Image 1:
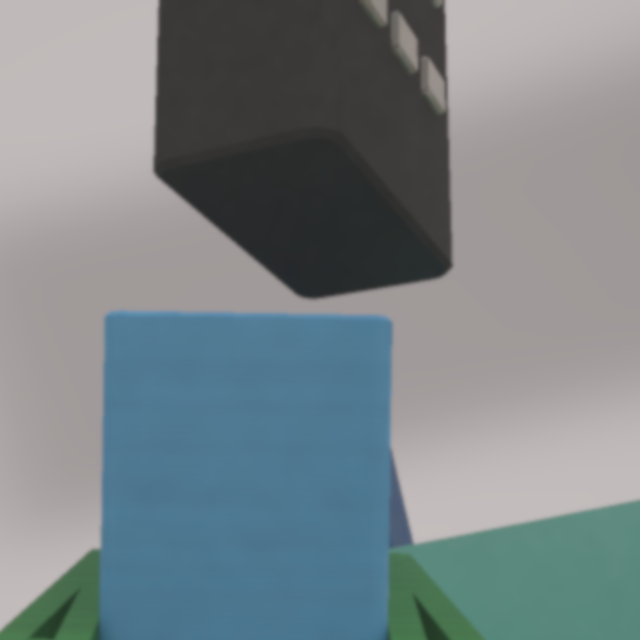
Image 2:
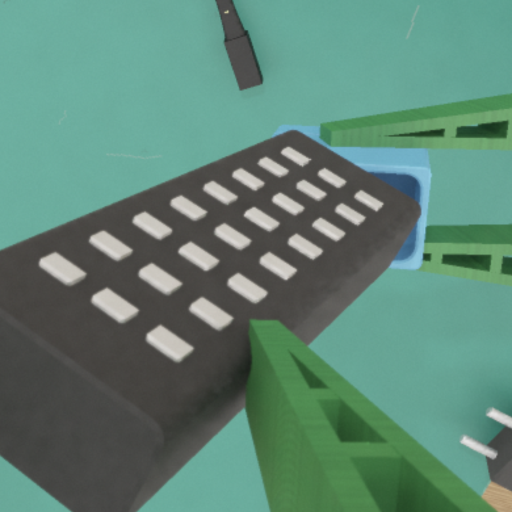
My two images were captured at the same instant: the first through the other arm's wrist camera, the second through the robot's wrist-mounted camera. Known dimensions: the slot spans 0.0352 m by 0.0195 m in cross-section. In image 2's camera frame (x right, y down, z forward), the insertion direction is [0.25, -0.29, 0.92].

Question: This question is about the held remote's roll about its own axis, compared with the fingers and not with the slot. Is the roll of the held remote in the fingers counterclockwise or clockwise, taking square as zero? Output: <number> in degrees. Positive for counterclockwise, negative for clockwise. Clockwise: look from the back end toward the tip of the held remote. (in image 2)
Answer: -24
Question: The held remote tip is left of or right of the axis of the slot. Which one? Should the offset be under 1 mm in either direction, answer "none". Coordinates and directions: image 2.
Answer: none
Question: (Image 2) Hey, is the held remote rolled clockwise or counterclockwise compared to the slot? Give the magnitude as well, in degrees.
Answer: Clockwise, 25°
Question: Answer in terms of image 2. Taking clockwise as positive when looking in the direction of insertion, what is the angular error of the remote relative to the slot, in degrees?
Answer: 25°
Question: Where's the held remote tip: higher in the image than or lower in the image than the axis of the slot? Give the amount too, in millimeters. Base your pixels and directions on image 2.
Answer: Higher, 5 mm
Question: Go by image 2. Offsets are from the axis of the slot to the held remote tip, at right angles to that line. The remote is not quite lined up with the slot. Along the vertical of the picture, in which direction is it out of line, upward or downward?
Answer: Upward
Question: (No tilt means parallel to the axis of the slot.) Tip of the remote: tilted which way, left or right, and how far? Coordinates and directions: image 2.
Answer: 14° to the right
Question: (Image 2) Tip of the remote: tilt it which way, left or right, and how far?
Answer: 14° to the left
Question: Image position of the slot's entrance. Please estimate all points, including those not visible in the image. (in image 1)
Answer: (253,337)
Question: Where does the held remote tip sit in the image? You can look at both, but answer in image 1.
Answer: (314,229)
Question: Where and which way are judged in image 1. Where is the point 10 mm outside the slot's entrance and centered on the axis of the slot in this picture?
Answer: (255,229)
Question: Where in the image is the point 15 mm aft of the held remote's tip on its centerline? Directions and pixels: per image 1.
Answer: (314,83)
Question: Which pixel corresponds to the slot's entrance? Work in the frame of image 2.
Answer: (335,214)
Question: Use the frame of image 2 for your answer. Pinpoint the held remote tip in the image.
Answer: (336,199)
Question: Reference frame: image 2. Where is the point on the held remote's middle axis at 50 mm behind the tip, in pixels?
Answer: (245,259)
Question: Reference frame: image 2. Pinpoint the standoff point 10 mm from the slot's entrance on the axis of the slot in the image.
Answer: (333,224)
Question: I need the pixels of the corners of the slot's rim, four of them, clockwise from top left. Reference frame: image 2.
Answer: (259,165), (422,175), (413,262), (254,250)
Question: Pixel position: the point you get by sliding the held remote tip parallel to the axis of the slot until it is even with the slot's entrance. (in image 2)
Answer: (339,189)
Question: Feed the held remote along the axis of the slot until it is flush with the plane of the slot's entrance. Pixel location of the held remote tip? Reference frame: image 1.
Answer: (312,338)
